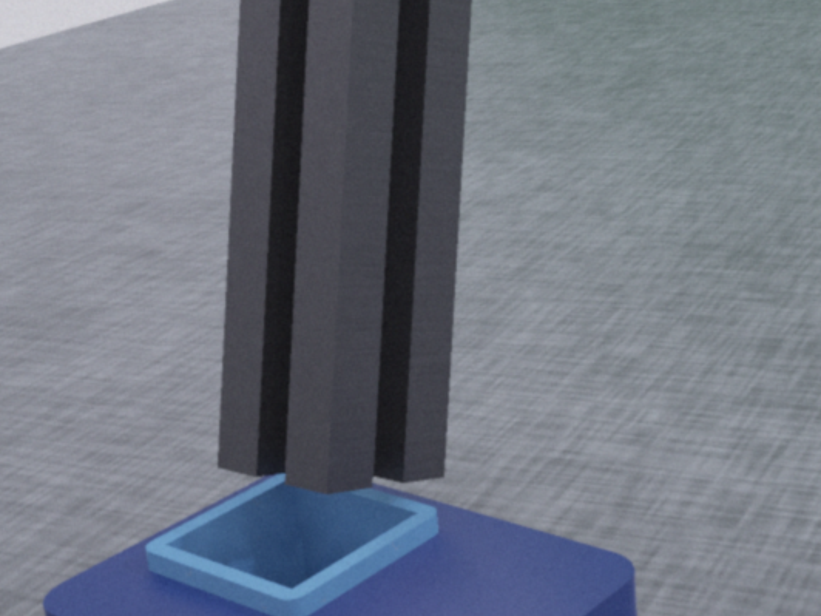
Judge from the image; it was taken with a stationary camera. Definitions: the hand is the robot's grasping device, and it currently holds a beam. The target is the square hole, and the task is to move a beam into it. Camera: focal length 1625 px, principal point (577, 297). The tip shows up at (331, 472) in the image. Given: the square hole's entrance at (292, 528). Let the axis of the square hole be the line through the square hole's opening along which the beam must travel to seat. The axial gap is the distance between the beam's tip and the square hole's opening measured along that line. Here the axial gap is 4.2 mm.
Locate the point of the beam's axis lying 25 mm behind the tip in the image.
(342, 274)
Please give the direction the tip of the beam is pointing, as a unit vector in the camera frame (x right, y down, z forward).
[-0.06, 1.00, 0.07]
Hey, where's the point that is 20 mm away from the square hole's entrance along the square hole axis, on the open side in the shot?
(272, 377)
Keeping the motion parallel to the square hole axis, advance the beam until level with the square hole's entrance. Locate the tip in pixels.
(335, 502)
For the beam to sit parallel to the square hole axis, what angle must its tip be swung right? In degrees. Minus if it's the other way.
10
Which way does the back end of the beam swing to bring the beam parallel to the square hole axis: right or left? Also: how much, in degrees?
10° left
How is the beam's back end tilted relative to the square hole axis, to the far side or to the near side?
far side
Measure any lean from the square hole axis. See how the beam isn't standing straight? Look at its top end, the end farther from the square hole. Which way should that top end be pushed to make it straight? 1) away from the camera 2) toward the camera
2
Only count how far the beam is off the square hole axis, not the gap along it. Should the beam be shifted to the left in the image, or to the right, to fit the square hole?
It should be shifted to the left.
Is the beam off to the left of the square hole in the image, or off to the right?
It's off to the right.
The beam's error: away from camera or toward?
Away from the camera.
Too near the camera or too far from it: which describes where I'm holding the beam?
Too far from it.
